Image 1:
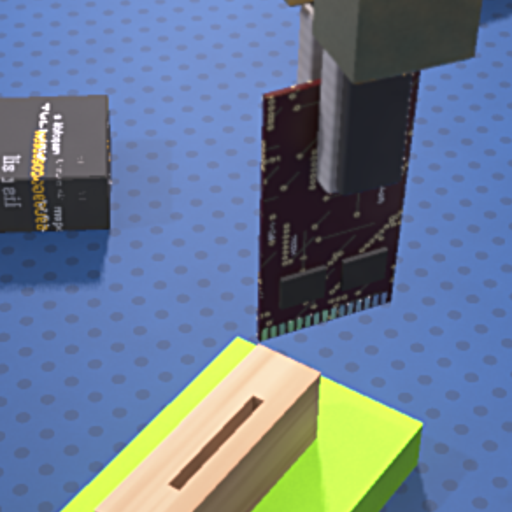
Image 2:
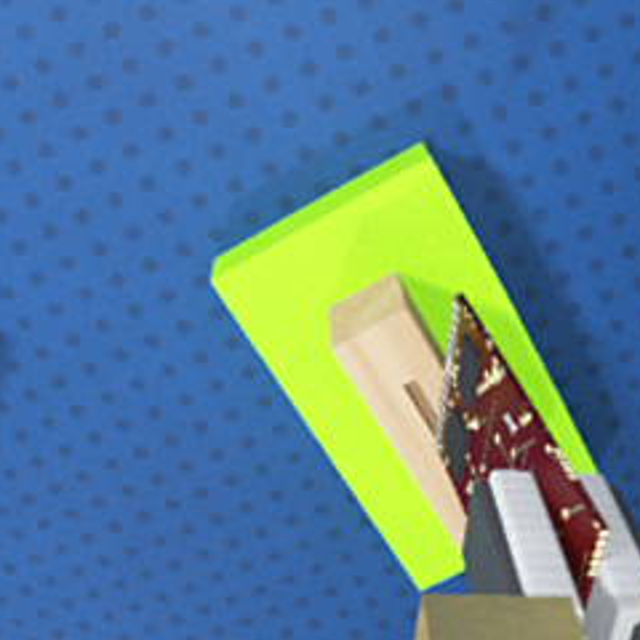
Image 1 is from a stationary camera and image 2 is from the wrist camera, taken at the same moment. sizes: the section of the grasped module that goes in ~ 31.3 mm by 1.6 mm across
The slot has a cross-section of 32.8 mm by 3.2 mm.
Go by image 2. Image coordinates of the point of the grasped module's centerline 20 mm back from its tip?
(478, 428)
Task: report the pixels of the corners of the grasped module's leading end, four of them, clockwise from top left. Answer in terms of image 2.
(454, 291), (463, 291), (441, 442), (433, 442)
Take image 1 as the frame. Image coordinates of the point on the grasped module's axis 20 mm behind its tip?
(329, 256)
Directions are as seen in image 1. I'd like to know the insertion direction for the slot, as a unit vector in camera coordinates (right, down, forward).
[0.00, 0.72, 0.69]
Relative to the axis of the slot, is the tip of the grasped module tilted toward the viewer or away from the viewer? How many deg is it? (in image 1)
7 deg away
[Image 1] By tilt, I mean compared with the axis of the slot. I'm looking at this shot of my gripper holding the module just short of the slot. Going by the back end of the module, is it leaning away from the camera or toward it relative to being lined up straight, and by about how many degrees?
Toward the camera, 7°
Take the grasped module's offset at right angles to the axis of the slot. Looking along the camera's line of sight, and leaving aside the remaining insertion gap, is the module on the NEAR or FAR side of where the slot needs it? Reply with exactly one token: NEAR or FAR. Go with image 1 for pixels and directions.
FAR
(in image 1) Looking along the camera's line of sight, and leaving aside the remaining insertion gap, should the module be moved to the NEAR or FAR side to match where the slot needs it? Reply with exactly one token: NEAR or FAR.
NEAR
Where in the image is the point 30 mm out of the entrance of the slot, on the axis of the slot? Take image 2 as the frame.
(465, 520)
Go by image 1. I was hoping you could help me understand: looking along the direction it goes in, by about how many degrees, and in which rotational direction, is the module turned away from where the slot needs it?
34° clockwise
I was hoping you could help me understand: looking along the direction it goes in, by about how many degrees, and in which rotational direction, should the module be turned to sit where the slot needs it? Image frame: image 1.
34° counterclockwise
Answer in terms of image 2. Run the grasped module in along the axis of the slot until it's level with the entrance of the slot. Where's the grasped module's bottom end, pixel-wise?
(432, 321)
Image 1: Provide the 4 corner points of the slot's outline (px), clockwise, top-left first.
(252, 395), (264, 401), (179, 490), (167, 484)
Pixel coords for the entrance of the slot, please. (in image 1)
(217, 441)
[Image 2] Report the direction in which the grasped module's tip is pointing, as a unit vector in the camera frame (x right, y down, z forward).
[-0.12, -0.50, 0.85]
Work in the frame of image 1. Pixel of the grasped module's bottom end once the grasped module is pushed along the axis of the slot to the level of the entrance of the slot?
(320, 392)
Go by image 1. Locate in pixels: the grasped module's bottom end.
(324, 319)
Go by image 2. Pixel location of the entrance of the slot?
(444, 441)
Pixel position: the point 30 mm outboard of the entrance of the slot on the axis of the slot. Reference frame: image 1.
(216, 341)
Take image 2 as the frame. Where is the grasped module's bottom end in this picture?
(448, 370)
